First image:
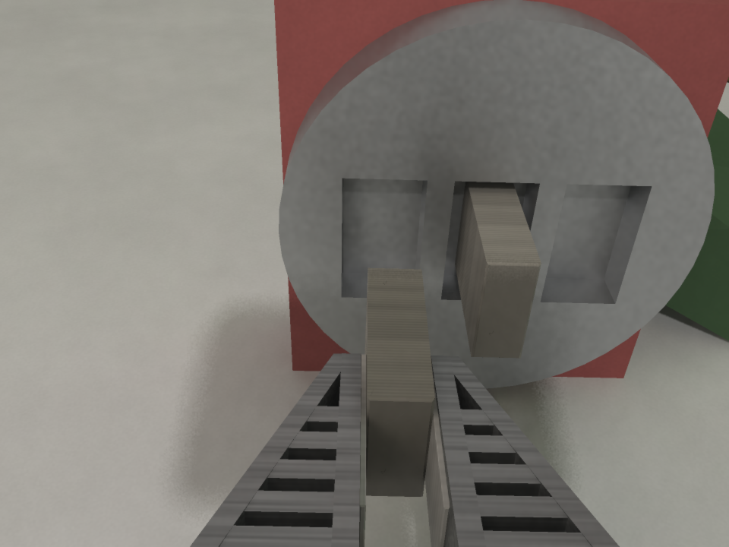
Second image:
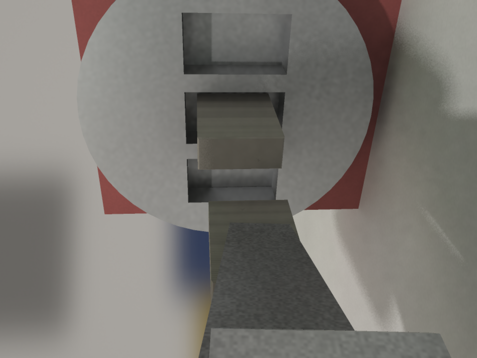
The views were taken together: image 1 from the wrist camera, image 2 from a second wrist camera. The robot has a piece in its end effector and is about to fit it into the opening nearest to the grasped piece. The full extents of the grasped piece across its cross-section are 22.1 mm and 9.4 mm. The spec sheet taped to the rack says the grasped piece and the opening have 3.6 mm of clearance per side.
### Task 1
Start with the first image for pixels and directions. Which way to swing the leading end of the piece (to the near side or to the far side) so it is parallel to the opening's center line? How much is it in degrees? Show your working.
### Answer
If it were straight, the piece would be seen about 40° from end-on
It's seen about 40° from end-on
Its back end leans 40 - 40 = 0°
So: 0°
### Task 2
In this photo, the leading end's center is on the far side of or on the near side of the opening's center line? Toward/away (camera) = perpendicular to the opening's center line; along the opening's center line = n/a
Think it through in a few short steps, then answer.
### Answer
The first image: leading end at (391, 316), opening at (381, 242)
The second image: leading end at (247, 213), opening at (232, 180)
Let g be the gap along the axis, d the offset away from the first image's camera, and s the offset to the right in the first image
s ≈ 1.4 mm
In the first image it looks 13.6 mm out along the axis: 0.55 g + 0.83 d - 0.01 s = 13.6
In the second image it looks 2.9 mm across the axis (right is positive): 1.0 d + 0.06 s = 2.9
Solving: g = 20.5 mm, d = 2.8 mm
So: far side
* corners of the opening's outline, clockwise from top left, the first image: (342, 178), (427, 180), (416, 299), (341, 297)
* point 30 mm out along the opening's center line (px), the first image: (384, 340)
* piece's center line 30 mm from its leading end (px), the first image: (396, 445)
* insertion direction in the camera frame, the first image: [0.01, -0.59, 0.81]
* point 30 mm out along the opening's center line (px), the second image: (240, 239)
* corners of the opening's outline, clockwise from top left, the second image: (186, 158), (279, 157), (275, 201), (188, 202)
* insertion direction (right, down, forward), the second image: [-0.08, -0.52, 0.85]
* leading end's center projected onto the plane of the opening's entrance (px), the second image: (241, 176)
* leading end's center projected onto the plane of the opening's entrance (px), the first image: (389, 253)
